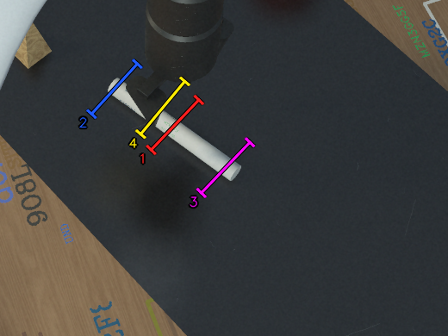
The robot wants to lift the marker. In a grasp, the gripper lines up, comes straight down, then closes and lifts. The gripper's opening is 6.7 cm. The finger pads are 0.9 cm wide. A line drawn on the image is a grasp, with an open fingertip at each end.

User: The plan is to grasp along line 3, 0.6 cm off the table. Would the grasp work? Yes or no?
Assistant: Yes
